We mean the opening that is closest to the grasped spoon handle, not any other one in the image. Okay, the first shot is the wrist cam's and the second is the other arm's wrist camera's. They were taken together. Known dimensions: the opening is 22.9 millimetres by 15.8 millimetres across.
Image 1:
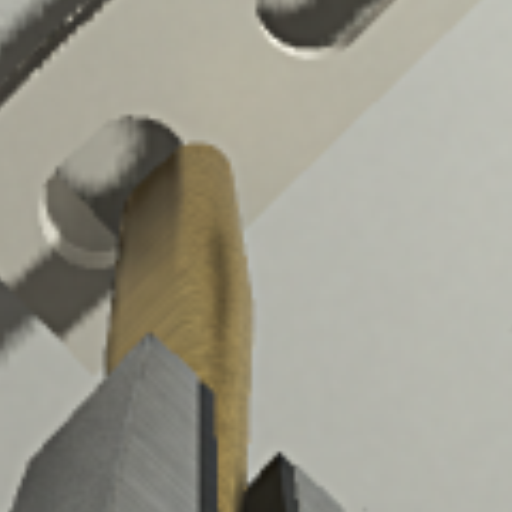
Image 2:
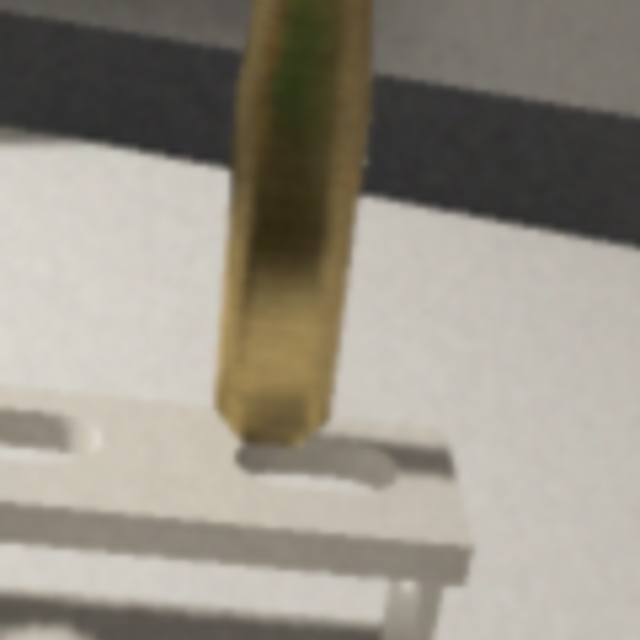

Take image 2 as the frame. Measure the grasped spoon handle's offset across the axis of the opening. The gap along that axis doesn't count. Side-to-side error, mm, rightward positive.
-7.0 mm
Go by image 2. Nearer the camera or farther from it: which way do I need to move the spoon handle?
Nearer the camera.
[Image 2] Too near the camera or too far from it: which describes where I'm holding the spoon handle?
Too far from it.
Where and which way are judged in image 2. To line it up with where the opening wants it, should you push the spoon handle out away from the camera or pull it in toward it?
Pull in
